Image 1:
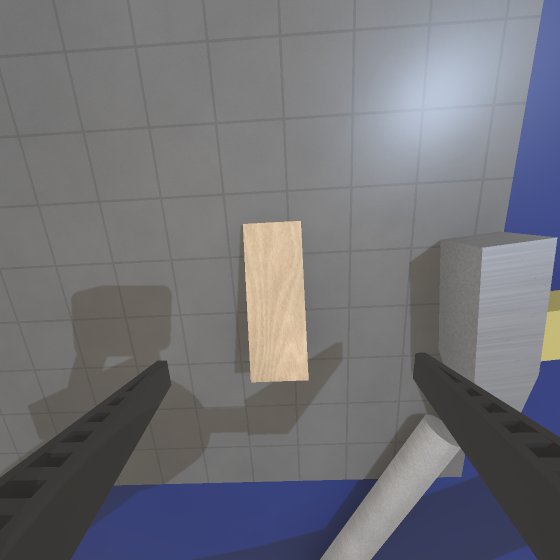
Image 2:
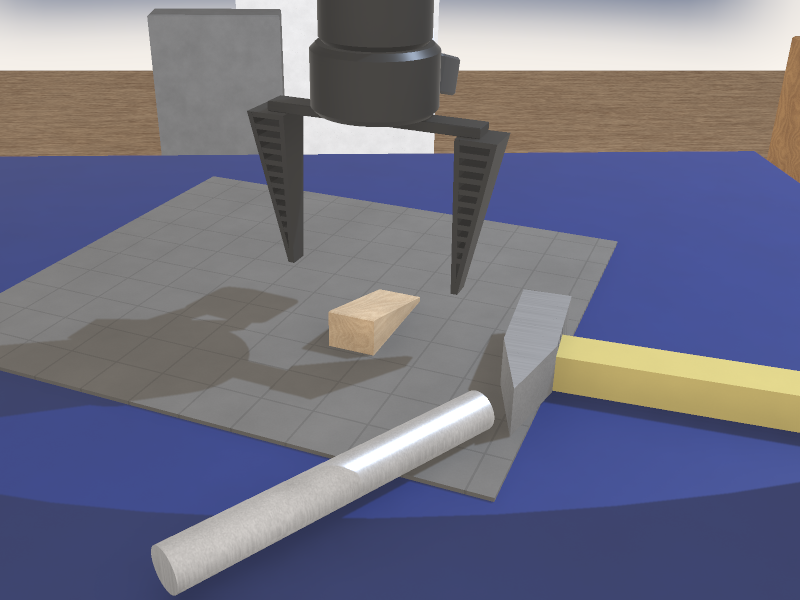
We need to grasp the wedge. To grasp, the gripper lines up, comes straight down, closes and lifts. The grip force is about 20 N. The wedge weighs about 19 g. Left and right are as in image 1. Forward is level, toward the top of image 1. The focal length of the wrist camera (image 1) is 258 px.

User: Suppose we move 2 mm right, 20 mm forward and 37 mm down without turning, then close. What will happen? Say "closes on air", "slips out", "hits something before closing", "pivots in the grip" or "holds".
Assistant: holds

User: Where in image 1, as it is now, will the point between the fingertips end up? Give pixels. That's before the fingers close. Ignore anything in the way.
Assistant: (292, 295)
